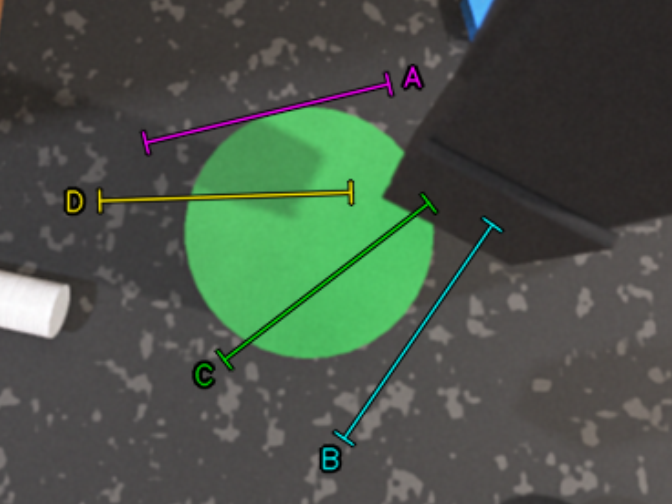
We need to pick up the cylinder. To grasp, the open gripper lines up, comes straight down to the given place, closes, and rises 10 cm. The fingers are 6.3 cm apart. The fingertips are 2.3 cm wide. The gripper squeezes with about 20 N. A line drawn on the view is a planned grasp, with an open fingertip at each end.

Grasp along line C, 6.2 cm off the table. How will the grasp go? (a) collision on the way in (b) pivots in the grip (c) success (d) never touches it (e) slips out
c
